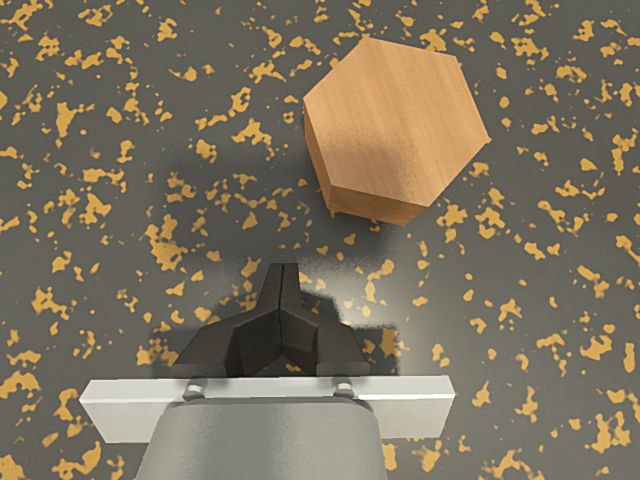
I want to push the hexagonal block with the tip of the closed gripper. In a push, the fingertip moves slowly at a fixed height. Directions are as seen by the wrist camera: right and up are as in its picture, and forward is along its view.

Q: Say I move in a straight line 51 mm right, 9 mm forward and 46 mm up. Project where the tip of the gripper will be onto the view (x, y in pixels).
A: (416, 166)

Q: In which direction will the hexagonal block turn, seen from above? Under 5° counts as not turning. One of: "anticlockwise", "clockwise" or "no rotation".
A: anticlockwise
